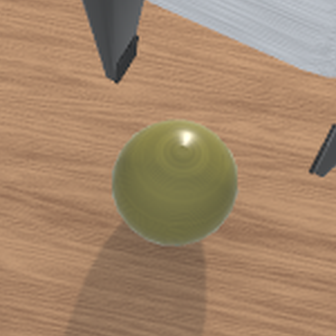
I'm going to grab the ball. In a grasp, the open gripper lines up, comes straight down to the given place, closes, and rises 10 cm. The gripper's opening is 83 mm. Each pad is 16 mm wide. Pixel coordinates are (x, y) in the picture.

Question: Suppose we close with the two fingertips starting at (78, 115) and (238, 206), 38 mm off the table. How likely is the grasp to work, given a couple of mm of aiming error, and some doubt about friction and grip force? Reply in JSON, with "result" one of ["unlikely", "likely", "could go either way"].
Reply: {"result": "could go either way"}
